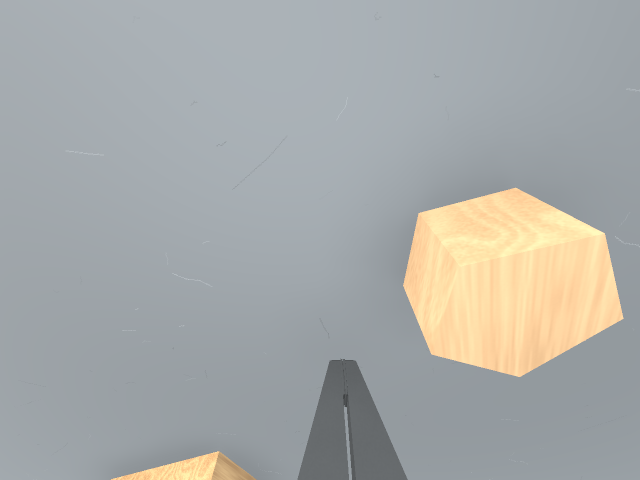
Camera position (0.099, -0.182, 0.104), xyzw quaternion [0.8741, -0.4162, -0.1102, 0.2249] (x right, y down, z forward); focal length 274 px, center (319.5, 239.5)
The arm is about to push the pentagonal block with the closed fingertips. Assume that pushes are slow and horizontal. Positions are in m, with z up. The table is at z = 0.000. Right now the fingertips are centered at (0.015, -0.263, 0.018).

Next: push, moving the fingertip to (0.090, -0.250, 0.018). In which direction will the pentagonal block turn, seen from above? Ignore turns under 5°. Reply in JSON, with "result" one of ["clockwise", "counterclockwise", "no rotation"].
{"result": "clockwise"}
